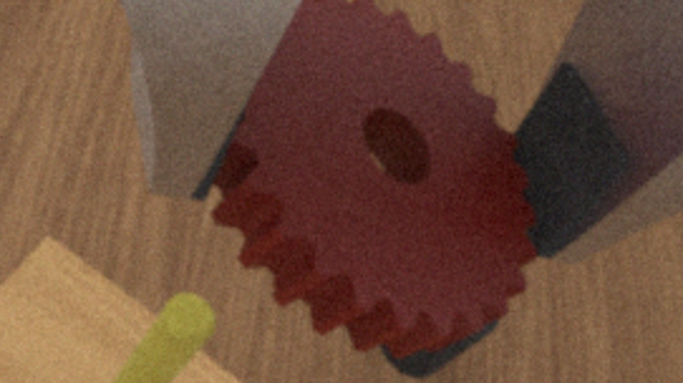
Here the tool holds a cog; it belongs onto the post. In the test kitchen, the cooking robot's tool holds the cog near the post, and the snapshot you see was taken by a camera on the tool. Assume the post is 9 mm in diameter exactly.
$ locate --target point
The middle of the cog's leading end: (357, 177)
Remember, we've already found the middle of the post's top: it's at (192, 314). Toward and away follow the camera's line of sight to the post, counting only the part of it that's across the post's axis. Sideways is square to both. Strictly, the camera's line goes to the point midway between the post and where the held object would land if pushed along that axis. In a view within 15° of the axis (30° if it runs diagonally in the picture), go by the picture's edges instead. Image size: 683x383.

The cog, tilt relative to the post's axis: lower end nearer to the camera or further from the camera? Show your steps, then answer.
Lower end at (357, 177)
10 mm back along its center line: (402, 141)
If it were straight, that would be at (395, 131)
The difference has a component of 2.1 px nearer to the camera
At about 4.97 px/mm, that's 2.1 / 4.97 = 0.4 mm
Its top leans asin(0.4 / 10) = 2° that way, so its lower end points further from the camera
Answer: Further
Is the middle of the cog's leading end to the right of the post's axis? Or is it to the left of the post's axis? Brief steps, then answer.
Lower end at (357, 177), post at (192, 314)
Gap along the axis ≈ 42.5 mm
Pushed straight on, it lands at (233, 321)
Its miss has a component of 35.9 px to the right
Scale that way ≈ 6.1 px/mm
Offset = 35.9 / 6.1 = 5.9 mm
Answer: Right
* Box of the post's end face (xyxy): [173, 295, 212, 333]
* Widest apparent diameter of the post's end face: 42 px
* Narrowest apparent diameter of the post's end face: 34 px
